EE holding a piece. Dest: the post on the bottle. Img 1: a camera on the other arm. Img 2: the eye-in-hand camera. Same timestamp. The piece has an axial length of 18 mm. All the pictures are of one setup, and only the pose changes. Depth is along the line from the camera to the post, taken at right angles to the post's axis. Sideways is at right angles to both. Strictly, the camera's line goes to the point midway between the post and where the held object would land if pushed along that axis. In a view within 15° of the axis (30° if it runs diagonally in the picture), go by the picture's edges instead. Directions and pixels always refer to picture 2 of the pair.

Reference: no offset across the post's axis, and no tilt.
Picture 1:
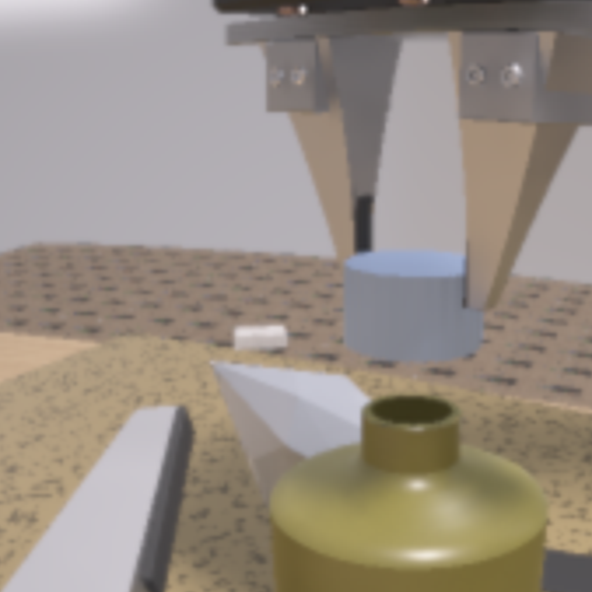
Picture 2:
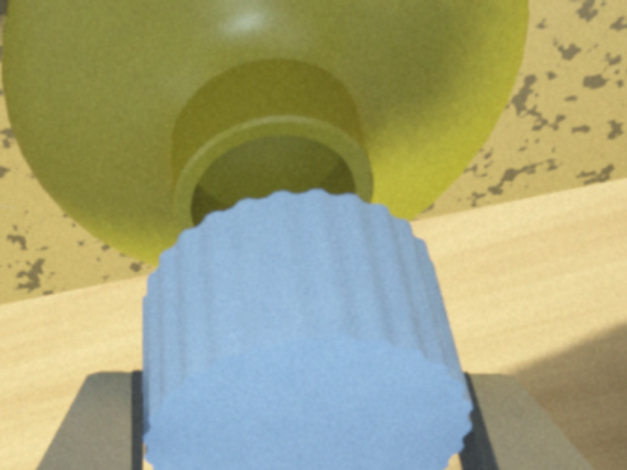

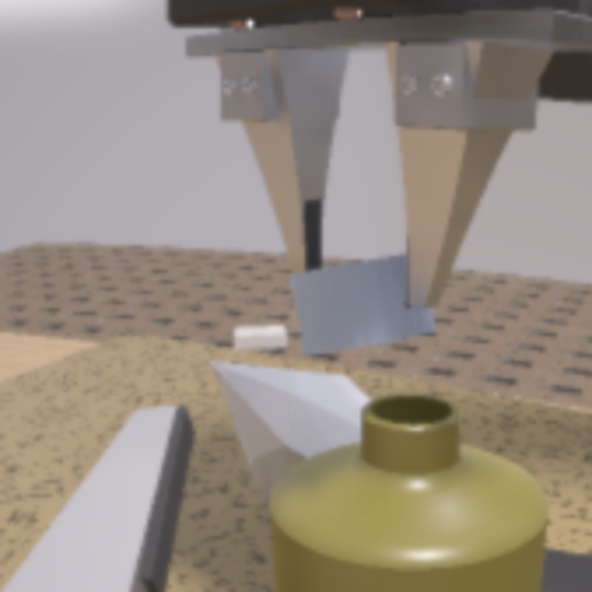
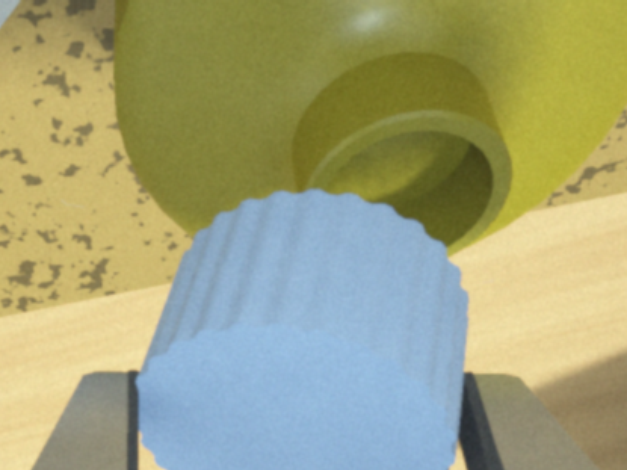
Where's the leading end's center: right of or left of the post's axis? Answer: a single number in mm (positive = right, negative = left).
-11.7

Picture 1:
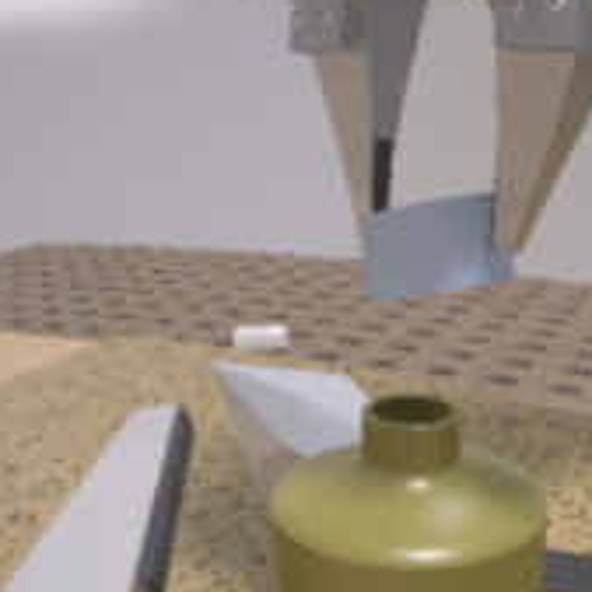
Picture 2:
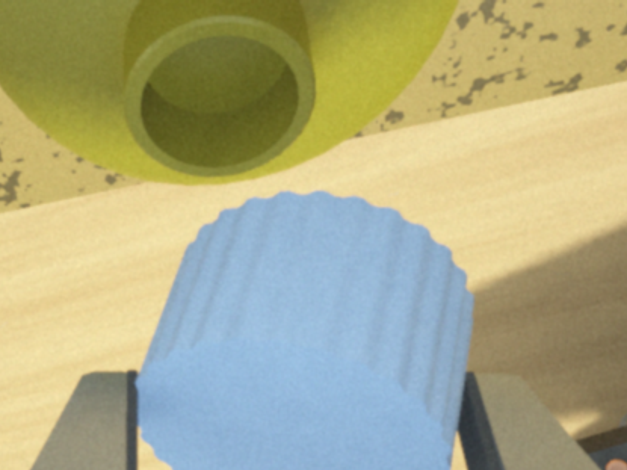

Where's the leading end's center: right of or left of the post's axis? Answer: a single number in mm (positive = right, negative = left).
9.1

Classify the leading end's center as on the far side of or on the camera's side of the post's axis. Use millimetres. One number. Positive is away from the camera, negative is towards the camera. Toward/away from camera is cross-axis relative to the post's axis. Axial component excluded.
3.1

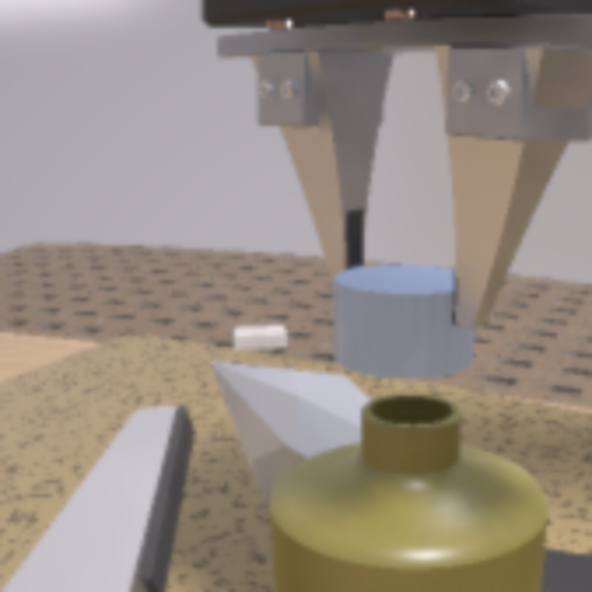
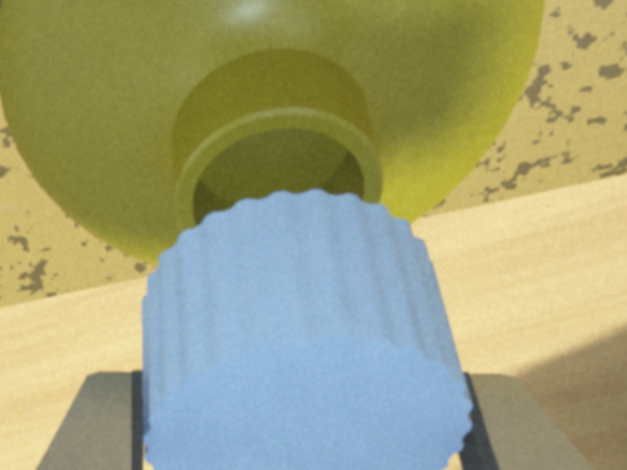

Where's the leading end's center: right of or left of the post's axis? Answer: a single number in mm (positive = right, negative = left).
-0.7

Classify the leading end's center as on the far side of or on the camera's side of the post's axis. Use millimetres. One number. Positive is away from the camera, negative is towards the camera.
3.0

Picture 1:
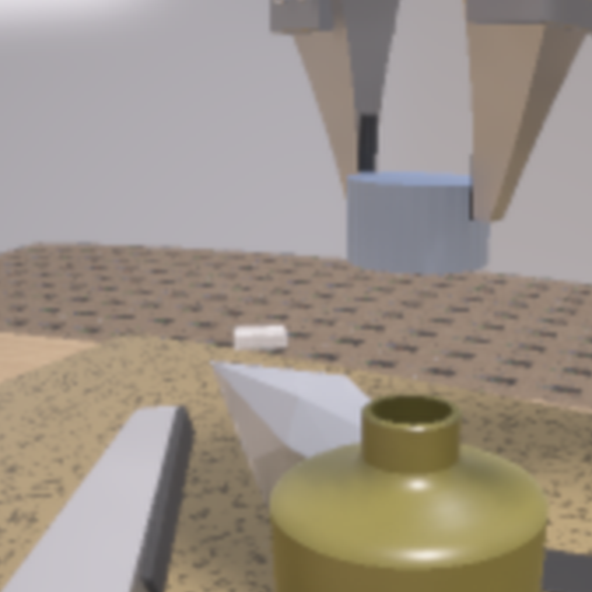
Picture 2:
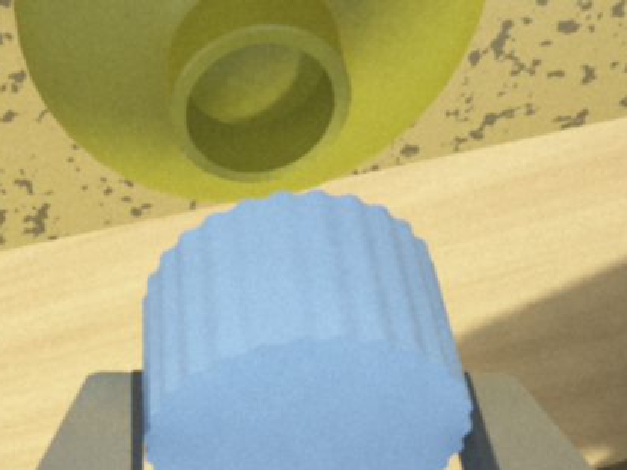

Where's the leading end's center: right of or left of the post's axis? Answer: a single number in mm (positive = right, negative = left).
0.2

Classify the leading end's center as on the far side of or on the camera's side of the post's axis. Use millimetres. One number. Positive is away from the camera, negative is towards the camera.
-0.6

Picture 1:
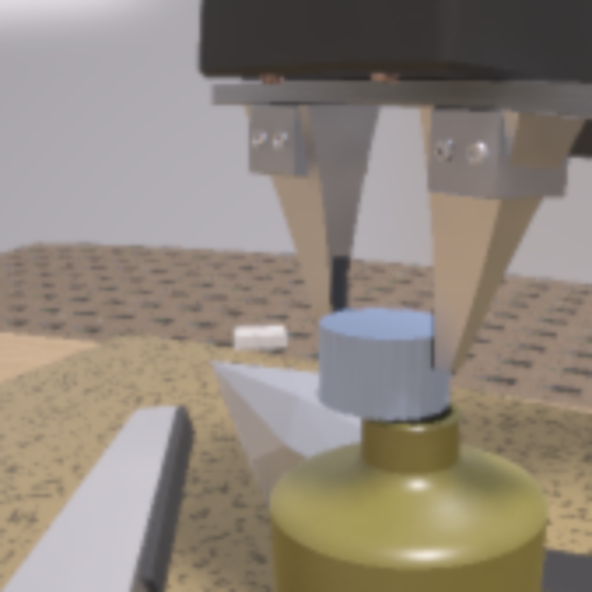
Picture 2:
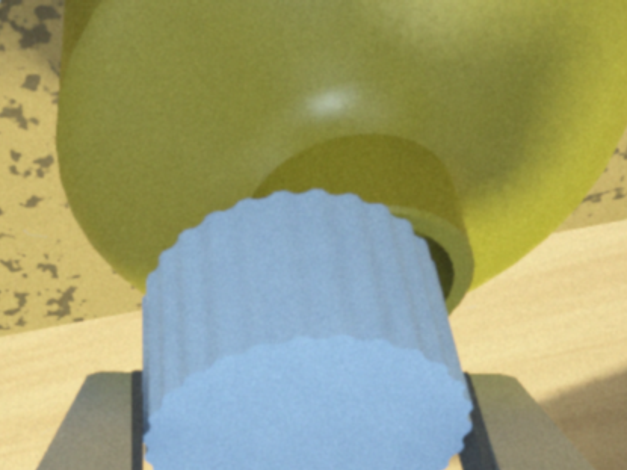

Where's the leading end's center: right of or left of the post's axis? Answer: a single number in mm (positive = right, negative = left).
-8.0
